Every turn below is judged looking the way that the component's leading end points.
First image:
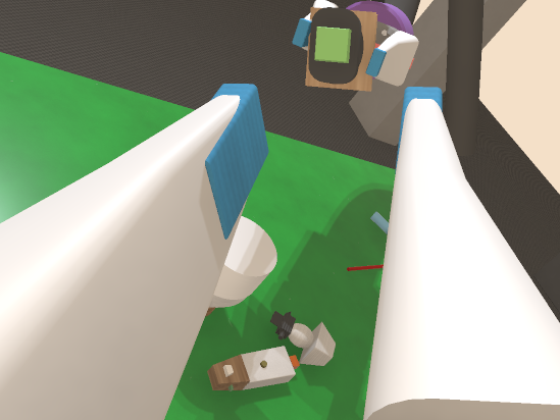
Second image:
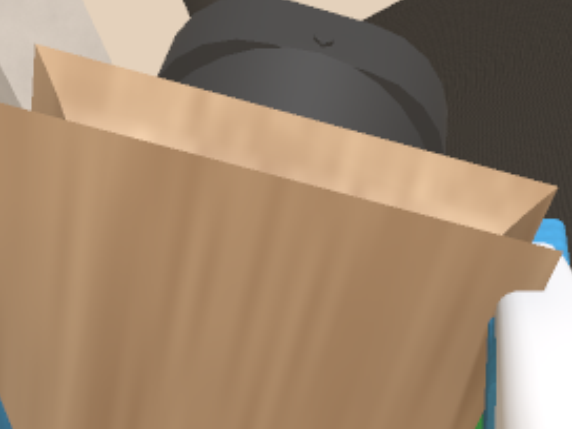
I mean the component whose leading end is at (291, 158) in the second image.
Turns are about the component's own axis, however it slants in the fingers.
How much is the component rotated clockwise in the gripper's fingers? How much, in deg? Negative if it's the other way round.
+17.1
